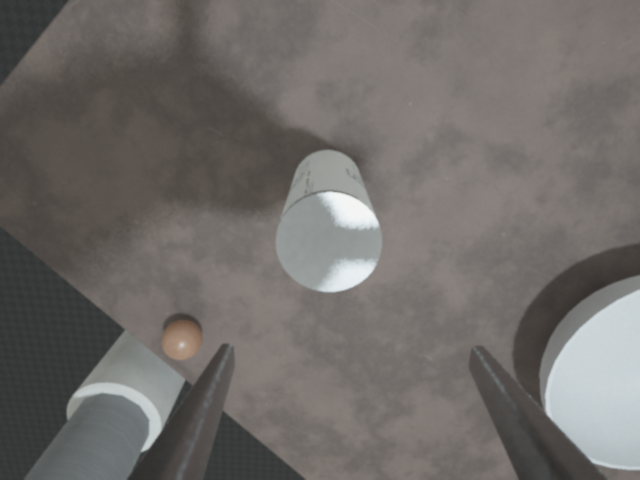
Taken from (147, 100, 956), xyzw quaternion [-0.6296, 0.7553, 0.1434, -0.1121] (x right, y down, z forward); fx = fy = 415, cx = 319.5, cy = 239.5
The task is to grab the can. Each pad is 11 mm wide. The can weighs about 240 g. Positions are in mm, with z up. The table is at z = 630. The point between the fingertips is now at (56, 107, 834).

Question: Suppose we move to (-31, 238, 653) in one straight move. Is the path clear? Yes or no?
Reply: Yes

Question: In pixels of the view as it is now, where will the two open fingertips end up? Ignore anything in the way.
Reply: (155, 330) and (251, 331)

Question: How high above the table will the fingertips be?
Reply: 23 mm

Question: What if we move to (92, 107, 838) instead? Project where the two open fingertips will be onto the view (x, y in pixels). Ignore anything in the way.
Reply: (203, 269) and (467, 270)

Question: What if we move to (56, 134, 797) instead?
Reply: (193, 311) and (381, 313)

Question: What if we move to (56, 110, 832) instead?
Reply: (226, 353) and (458, 355)

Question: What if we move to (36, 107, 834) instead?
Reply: (248, 399) and (472, 401)
